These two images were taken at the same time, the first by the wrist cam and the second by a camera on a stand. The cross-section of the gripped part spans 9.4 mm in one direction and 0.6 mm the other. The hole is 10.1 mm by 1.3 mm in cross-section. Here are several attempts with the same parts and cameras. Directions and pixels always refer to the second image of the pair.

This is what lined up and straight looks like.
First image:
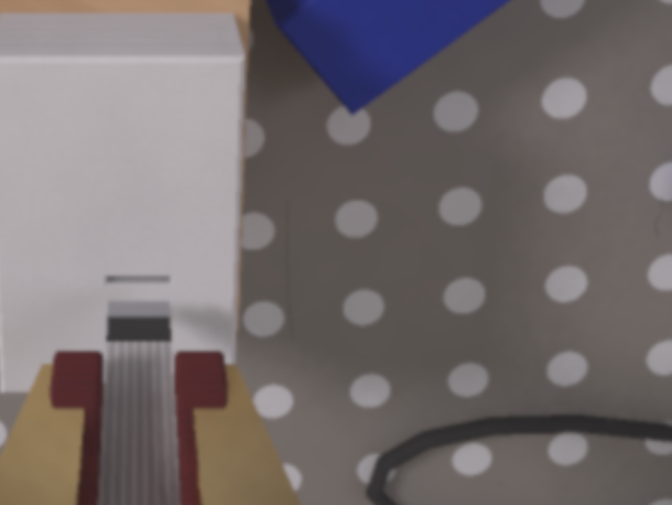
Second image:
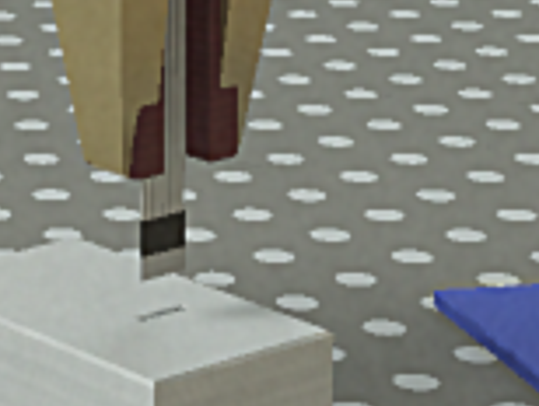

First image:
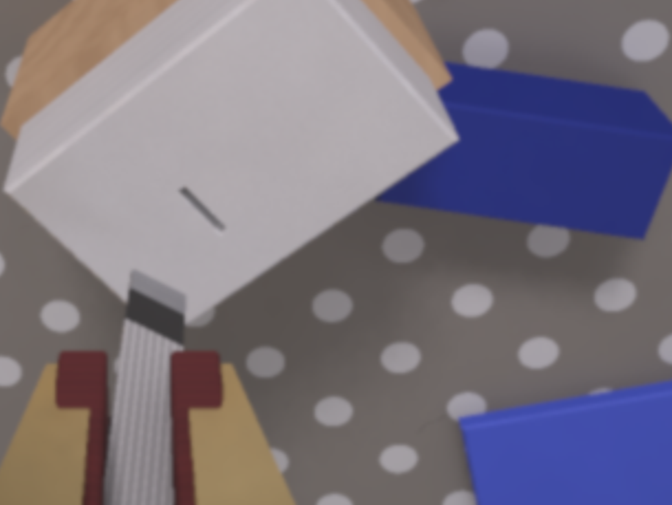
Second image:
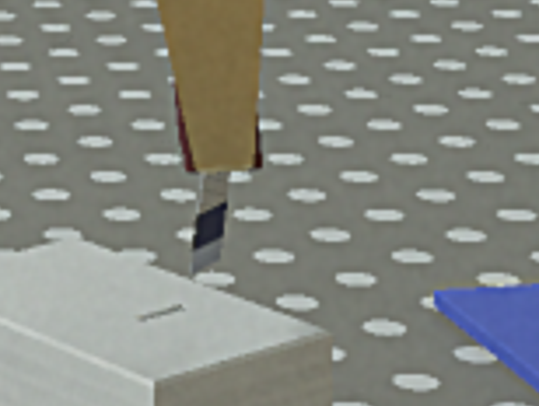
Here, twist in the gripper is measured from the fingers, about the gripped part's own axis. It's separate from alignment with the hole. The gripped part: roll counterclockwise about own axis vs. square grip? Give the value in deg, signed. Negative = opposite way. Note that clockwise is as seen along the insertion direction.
-30
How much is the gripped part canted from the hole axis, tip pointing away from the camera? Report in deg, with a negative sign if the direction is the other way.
3
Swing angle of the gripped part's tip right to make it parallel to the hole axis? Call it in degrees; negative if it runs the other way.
7
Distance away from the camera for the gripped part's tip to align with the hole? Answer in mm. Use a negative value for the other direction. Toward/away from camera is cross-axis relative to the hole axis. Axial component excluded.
6
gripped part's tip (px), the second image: [204, 266]
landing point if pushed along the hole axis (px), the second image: [204, 328]

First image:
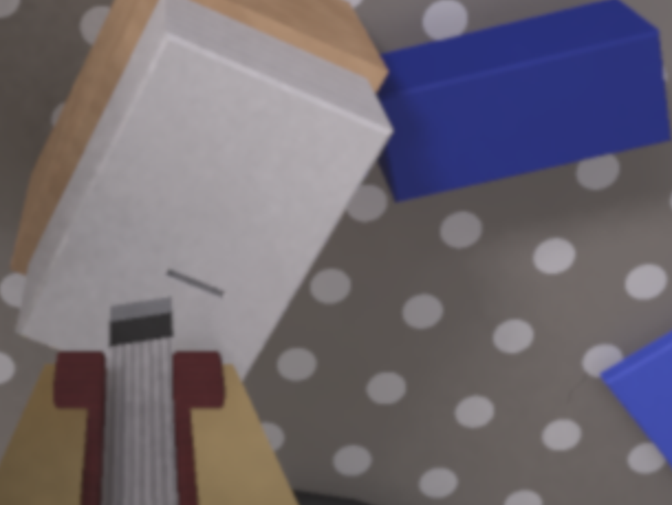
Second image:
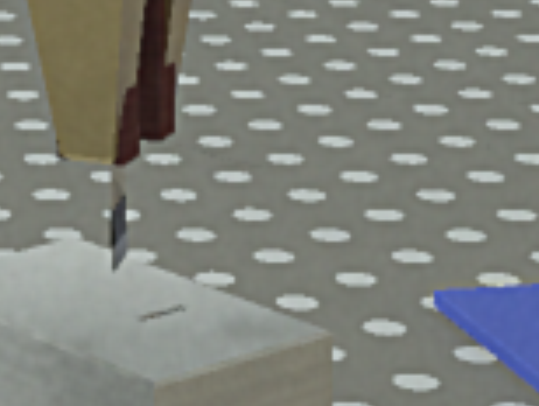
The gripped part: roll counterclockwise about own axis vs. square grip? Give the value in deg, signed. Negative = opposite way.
10
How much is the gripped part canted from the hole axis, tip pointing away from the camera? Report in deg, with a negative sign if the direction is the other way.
-1
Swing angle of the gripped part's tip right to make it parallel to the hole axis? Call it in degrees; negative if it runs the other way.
-1
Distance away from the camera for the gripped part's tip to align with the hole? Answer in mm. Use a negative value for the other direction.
7
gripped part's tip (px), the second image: [119, 262]
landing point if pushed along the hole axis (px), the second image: [119, 325]
